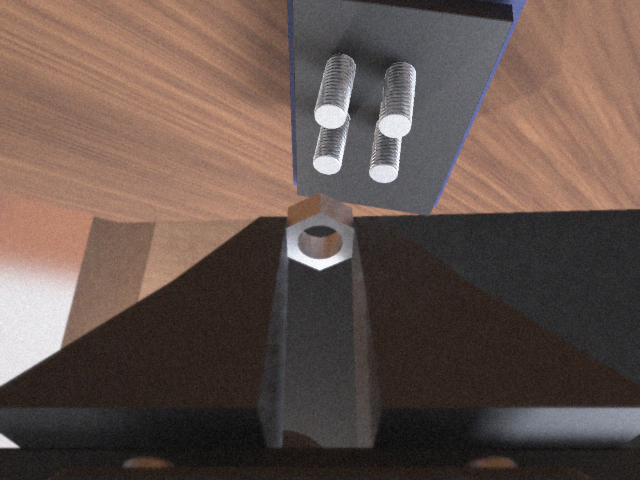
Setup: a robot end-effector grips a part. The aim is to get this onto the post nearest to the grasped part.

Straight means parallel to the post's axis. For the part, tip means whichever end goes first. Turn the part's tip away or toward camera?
toward
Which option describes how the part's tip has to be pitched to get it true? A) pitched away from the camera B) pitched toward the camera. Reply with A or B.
B
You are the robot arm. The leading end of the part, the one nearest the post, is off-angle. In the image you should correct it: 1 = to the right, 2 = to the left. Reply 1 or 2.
1
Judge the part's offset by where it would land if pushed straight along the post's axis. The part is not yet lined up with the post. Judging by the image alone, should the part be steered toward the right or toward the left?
Toward the left
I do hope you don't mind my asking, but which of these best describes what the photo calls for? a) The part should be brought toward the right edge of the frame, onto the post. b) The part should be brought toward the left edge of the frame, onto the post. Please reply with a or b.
b
